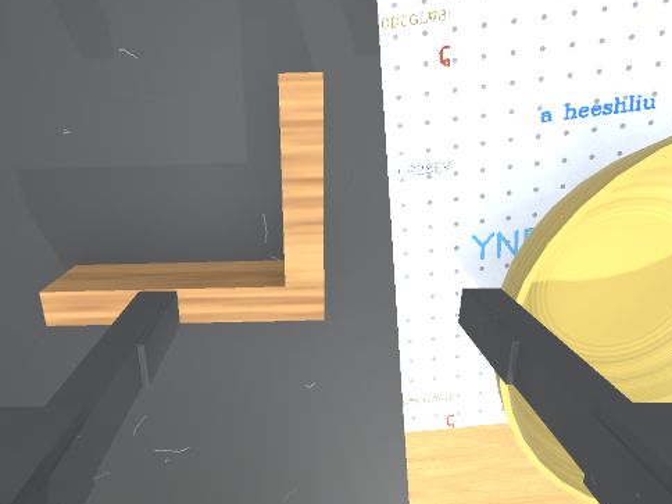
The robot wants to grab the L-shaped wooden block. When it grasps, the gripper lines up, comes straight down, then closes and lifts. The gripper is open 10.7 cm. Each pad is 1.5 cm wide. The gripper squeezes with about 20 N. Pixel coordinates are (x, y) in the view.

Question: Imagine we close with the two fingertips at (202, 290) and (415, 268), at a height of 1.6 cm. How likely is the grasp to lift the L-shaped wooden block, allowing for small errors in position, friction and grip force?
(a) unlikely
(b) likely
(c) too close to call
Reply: a
